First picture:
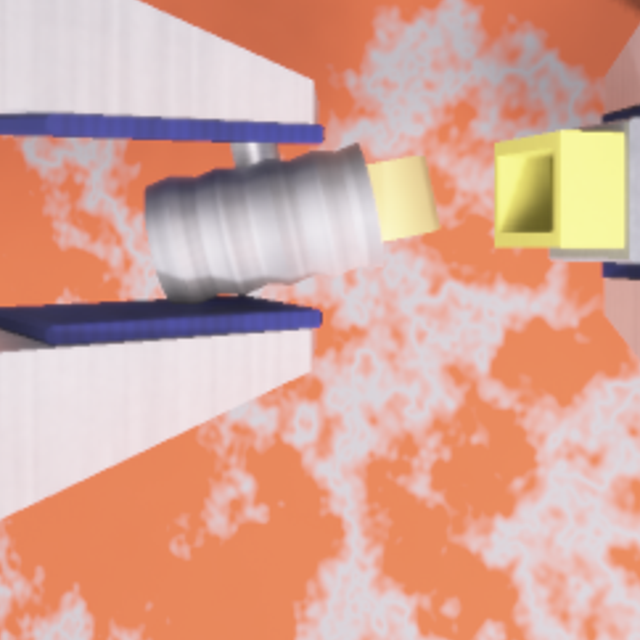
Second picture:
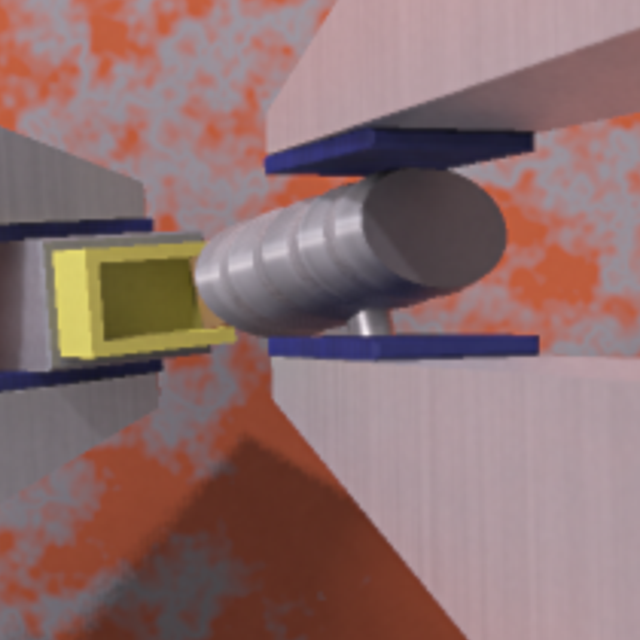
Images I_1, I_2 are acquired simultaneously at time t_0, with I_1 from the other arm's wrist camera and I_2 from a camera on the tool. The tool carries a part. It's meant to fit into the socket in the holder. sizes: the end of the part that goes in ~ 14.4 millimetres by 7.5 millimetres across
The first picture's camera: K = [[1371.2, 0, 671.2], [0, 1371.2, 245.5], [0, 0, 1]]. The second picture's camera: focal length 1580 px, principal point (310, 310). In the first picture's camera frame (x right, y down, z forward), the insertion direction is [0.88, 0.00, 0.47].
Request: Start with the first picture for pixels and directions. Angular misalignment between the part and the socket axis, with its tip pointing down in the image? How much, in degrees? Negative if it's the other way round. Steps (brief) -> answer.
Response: Tip at (426, 193)
20 mm back along its center line: (225, 232)
If it were straight, that would be at (224, 190)
The difference has a component of 43.0 px down in the image
At about 10.3 px/mm, that's 43.0 / 10.3 = 4.2 mm
Its tail end leans asin(4.2 / 20) = 12° that way, so its tip points up in the image
Final answer: -12
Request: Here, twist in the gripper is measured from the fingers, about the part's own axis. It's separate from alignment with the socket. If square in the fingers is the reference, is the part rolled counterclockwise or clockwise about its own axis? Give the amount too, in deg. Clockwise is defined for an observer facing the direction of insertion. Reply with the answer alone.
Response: Counterclockwise, 3°
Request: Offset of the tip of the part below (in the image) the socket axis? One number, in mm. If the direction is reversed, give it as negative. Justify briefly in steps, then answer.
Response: Tip at (426, 193), socket at (525, 192)
Gap along the axis ≈ 9.2 mm
Pushed straight in, it lands at (511, 195)
Its miss has a component of 3.1 px down in the image
Scale that way ≈ 9.6 px/mm
Offset = 3.1 / 9.6 = 0.3 mm
Final answer: +0.3
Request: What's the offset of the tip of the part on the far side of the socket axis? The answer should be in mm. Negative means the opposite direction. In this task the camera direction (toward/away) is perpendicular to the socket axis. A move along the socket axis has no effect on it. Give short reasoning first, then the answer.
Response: The first picture: tip at (426, 193), socket at (525, 192)
The second picture: tip at (241, 291), socket at (162, 297)
Let g be the gap along the axis, d the offset away from the first picture's camera, and s the offset downward in the first picture
s ≈ 0.3 mm
In the first picture it looks 10.0 mm out along the axis: 0.93 g + 0.37 d = 10.0
In the second picture it looks 8.2 mm out along the axis: 0.53 g + 0.85 d = 8.2
Solving: g = 9.2 mm, d = 3.9 mm
Final answer: +3.9
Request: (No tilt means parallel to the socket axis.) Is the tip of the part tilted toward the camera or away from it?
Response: toward
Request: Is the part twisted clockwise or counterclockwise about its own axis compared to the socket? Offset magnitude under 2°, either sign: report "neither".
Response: neither
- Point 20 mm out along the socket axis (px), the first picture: (330, 188)
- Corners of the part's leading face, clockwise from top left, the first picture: (414, 162), (425, 156), (440, 228), (427, 227)
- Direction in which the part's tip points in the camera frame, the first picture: [0.95, -0.20, 0.25]
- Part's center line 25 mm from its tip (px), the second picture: (429, 229)
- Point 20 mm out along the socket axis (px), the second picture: (271, 293)
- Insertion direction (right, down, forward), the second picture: [-0.61, 0.01, 0.79]
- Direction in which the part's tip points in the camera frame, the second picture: [-0.74, 0.23, 0.63]
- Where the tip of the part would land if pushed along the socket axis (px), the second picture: (193, 292)
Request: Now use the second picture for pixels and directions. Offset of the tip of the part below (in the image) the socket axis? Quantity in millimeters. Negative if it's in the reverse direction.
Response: -0.3
